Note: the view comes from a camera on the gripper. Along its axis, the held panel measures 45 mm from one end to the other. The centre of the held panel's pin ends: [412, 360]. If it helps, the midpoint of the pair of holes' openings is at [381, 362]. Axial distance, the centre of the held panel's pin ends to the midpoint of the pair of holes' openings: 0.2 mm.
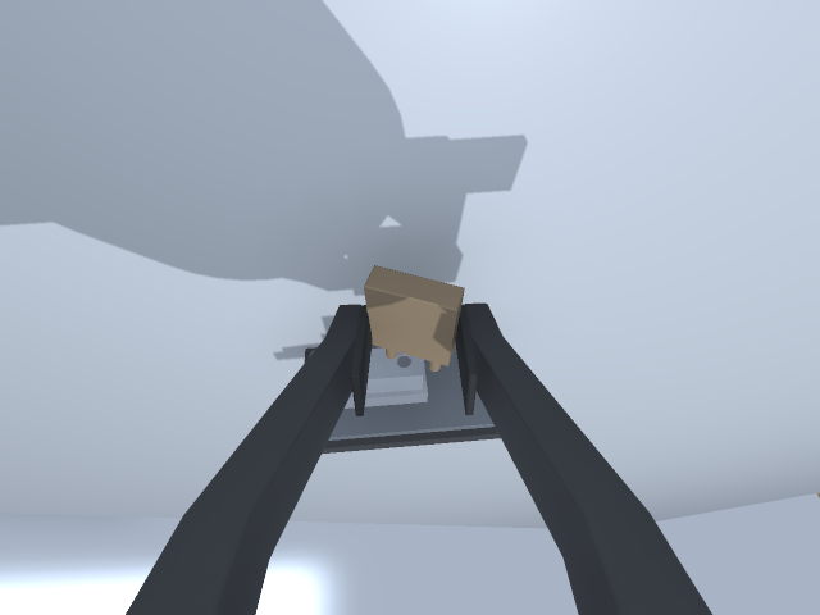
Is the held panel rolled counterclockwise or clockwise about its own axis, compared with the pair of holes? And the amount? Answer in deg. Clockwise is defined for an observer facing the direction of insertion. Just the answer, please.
Clockwise, 23°
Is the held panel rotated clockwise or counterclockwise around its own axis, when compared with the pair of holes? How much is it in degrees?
Clockwise, 23°
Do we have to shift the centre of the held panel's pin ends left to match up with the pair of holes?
Yes
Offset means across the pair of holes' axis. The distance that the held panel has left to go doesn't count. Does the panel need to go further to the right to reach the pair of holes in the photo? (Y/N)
N
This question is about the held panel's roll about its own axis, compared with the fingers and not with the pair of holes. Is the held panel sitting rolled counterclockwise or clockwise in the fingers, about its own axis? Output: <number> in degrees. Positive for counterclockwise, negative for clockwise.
-18
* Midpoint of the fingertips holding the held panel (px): [413, 323]
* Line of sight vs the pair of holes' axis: 28°
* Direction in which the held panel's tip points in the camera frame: [0.00, 0.58, 0.81]
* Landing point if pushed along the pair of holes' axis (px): [412, 361]
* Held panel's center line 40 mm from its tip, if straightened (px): [412, 298]
